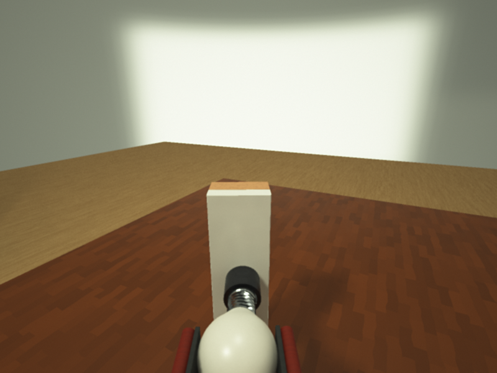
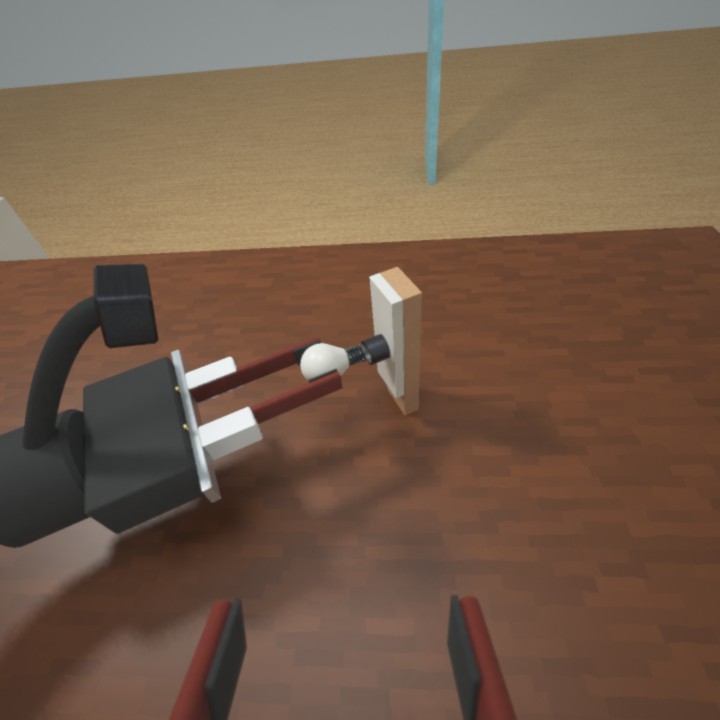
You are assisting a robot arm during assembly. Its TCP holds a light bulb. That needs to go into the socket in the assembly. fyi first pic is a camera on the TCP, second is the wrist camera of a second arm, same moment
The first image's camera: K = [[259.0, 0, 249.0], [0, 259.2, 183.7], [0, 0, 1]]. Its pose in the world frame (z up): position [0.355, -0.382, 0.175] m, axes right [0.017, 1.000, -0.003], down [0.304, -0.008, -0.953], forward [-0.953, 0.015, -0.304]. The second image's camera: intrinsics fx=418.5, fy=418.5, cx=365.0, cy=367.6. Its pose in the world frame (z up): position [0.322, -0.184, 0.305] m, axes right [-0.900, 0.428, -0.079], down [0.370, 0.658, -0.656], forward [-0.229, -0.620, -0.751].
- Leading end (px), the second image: (363, 352)
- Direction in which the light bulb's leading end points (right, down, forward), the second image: [0.92, -0.29, 0.25]
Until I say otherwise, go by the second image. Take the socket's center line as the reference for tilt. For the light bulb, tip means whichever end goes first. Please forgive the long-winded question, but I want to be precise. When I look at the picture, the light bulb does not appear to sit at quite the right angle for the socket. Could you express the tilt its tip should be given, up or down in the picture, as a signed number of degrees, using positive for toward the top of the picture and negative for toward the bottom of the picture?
+4.9°
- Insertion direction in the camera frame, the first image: [-0.02, -0.30, 0.95]
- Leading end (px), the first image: (242, 299)
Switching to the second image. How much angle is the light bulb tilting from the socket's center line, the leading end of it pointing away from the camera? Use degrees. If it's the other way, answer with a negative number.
1.4
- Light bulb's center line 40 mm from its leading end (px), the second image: (311, 368)
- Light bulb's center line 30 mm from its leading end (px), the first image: (238, 350)
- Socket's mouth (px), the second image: (366, 353)
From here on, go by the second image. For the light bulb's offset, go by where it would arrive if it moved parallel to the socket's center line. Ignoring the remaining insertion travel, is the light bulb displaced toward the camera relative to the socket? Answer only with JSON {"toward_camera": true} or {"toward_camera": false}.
{"toward_camera": true}
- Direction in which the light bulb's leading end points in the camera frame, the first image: [0.03, -0.23, 0.97]
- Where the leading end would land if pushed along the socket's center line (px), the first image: (242, 296)
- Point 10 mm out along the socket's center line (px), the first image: (242, 314)
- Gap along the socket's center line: 2.8 mm
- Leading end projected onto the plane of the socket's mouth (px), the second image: (366, 351)
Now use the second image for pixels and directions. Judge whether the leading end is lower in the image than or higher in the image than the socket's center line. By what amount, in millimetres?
Higher, 1.4 mm
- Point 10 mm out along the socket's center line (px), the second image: (354, 358)
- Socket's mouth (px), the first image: (242, 299)
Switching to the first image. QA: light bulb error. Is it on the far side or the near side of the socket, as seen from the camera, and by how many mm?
Near side, 2.2 mm
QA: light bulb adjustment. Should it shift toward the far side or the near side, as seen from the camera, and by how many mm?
Far side, 2.2 mm
